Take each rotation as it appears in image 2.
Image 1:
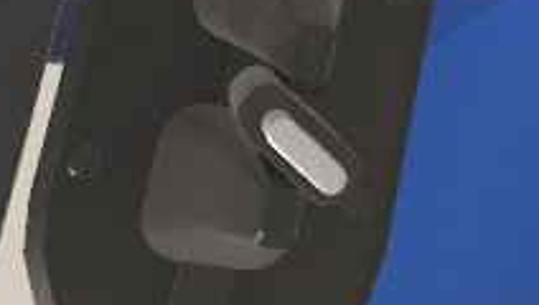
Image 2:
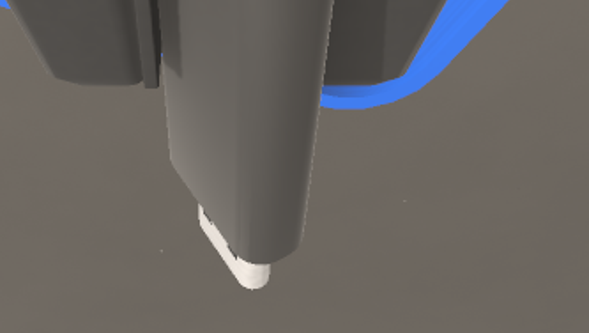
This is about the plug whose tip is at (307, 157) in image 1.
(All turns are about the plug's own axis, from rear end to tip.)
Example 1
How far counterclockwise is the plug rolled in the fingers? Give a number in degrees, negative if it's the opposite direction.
31
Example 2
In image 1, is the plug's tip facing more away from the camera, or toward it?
Toward
